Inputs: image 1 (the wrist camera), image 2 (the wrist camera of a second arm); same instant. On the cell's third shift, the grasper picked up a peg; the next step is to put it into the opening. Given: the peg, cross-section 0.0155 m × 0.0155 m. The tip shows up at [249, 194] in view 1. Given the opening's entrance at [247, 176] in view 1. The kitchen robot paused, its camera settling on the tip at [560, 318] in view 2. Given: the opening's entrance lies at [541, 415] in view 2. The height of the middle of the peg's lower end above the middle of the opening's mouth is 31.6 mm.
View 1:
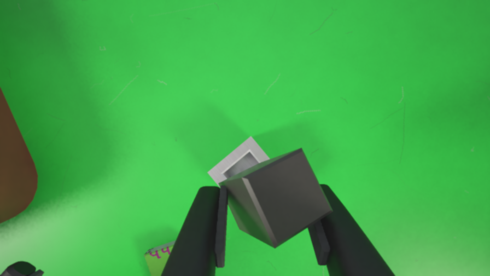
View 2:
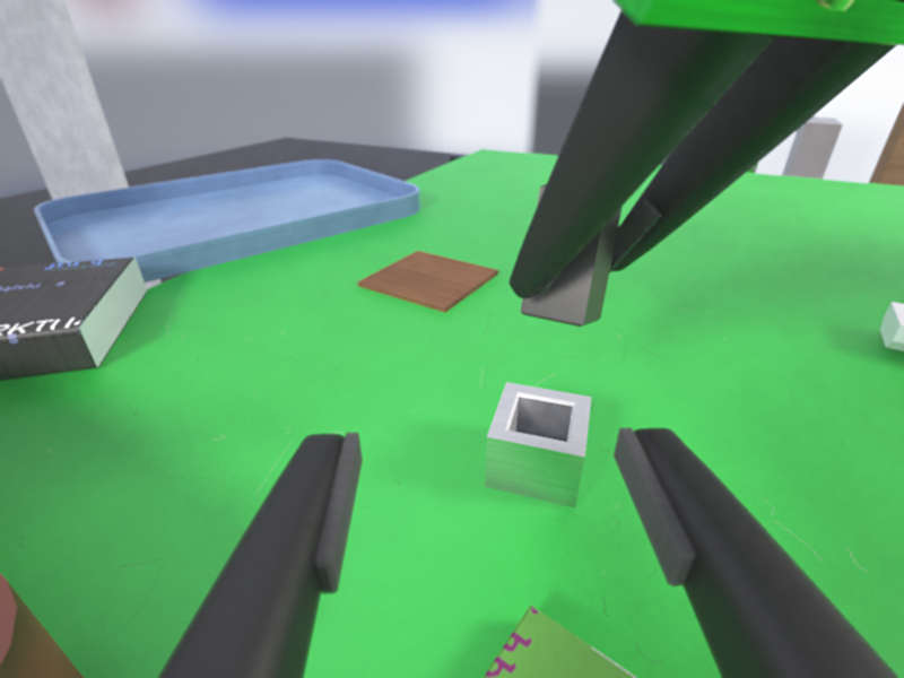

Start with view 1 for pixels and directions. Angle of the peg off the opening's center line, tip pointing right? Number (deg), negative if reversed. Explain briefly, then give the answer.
Tip at [249, 194]
30 mm back along its center line: [289, 195]
If it were straight, that would be at [249, 226]
The difference has a component of 41.3 px right
At about 4.85 px/mm, that's 41.3 / 4.85 = 8.5 mm
Its rear end leans asin(8.5 / 30) = 16° that way, so its tip points left
Answer: -16
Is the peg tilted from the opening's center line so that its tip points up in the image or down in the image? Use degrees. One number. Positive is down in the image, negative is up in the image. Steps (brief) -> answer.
Tip at [249, 194]
30 mm back along its center line: [289, 195]
If it were straight, that would be at [249, 226]
The difference has a component of 28.9 px up in the image
At about 4.87 px/mm, that's 28.9 / 4.87 = 5.9 mm
Its rear end leans asin(5.9 / 30) = 11° that way, so its tip points down in the image
Answer: +11
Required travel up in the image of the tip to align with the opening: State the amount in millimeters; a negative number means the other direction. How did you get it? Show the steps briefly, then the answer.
Tip at [249, 194], opening at [247, 176]
Gap along the axis ≈ 31.6 mm
Pushed straight in, it lands at [249, 179]
Its miss has a component of 3.5 px down in the image
Scale that way ≈ 2.24 px/mm
Offset = 3.5 / 2.24 = 1.6 mm
Answer: +1.6
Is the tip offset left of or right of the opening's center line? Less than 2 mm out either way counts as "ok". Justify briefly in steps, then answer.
Tip at [249, 194], opening at [247, 176]
Gap along the axis ≈ 31.6 mm
Pushed straight in, it lands at [249, 179]
Its miss has a component of 2.1 px right
Scale that way ≈ 2.23 px/mm
Offset = 2.1 / 2.23 = 0.9 mm
Answer: ok
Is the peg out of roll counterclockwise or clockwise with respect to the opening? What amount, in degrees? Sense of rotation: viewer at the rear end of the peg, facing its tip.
clockwise, 15°
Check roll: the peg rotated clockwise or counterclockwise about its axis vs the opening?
clockwise
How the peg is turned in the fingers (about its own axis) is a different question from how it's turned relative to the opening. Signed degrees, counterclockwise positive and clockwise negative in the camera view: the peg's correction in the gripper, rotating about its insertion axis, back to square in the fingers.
-25°
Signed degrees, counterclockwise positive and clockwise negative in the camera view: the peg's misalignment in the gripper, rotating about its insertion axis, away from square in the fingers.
25°
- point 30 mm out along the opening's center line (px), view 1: [246, 188]
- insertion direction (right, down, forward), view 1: [0.02, 0.01, 1.00]
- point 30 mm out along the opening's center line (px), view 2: [552, 322]
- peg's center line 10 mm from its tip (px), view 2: [567, 277]
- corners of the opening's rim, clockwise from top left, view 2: [519, 394], [572, 404], [567, 440], [508, 428]
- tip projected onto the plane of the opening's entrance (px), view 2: [548, 417]
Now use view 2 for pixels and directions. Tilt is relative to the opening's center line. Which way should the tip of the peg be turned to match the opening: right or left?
Right
